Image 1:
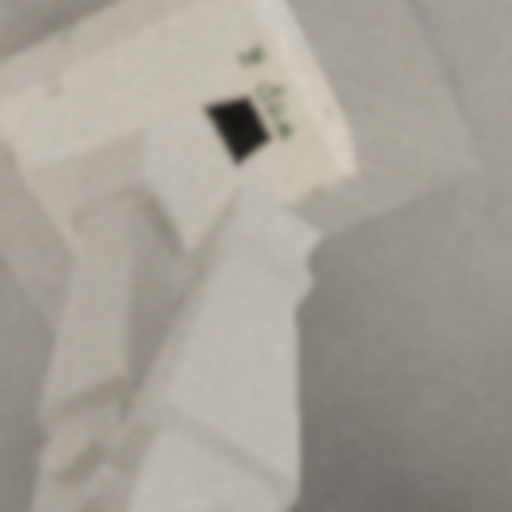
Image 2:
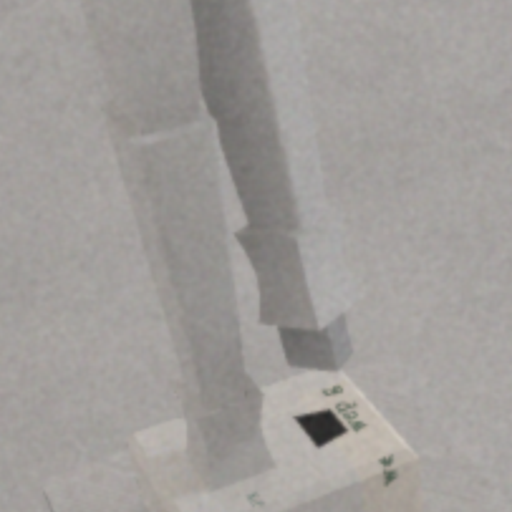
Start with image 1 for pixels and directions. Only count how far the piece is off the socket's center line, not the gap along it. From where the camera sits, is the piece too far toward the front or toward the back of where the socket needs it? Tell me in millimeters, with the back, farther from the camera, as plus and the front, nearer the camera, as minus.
+3.4 mm
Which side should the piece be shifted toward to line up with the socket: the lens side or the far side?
the lens side
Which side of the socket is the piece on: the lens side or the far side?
the far side
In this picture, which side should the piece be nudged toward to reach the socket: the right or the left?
It should be nudged toward the left.
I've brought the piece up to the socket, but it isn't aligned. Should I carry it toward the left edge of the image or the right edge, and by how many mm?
The left edge, 1.4 mm
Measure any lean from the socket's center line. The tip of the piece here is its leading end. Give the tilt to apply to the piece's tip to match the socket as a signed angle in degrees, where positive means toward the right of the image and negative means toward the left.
-6.5°
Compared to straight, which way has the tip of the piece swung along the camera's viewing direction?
Away from the camera
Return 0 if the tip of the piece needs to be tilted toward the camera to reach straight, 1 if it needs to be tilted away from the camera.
0
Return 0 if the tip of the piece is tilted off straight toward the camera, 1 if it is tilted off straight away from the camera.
1
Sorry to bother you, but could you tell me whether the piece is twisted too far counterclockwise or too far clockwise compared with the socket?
Counterclockwise
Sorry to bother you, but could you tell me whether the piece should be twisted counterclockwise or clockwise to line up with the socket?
Clockwise
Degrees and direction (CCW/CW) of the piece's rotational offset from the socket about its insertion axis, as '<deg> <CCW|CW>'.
30.2 CCW
